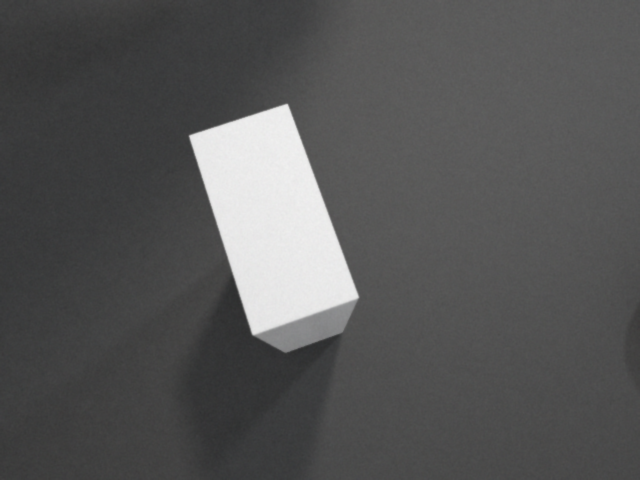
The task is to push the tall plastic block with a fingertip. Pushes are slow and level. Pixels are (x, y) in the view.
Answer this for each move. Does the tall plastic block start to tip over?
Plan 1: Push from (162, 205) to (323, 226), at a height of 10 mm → No.
